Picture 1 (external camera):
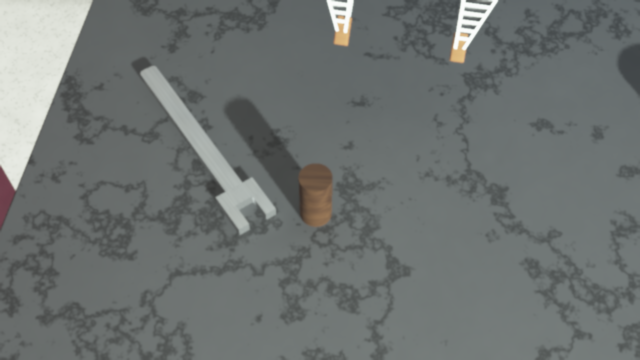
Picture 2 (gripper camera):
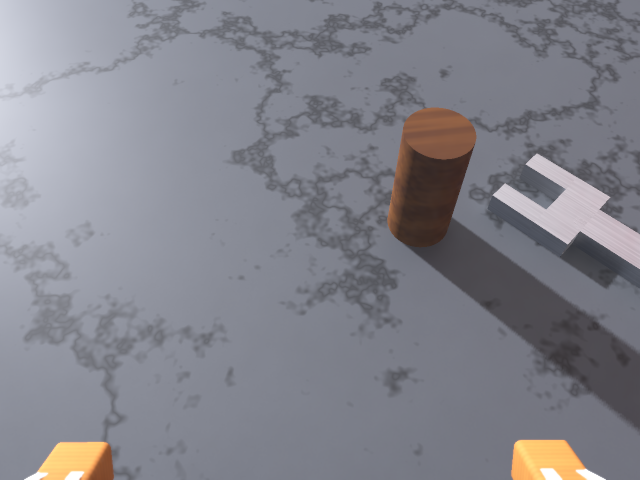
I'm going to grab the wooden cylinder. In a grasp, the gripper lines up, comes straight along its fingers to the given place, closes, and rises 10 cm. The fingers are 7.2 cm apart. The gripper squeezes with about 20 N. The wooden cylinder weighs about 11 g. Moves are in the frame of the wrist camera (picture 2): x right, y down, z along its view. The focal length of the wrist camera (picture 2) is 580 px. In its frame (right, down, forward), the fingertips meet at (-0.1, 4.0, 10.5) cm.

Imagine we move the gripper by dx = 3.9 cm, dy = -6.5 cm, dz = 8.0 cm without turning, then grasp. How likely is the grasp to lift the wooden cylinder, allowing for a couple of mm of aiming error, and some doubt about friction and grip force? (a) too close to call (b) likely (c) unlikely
a
